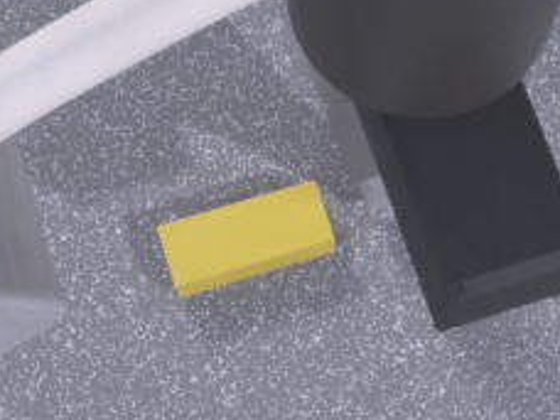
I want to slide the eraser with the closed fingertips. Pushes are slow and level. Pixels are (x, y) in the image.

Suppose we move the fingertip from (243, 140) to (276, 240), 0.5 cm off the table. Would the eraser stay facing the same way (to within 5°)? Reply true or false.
false

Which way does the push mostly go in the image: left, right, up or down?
down
